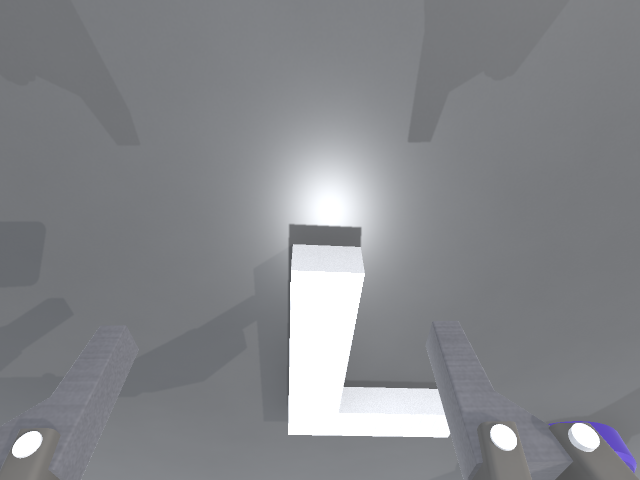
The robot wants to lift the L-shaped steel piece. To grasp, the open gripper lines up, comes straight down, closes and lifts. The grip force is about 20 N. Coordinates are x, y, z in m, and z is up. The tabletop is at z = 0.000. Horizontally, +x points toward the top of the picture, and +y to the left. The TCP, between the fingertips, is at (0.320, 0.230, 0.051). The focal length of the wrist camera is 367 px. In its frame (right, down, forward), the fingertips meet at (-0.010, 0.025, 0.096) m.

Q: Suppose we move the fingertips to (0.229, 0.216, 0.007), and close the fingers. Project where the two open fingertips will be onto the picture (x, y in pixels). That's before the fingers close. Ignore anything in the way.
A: (250, 376) and (401, 374)

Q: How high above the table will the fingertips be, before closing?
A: 0.007 m

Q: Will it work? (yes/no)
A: yes
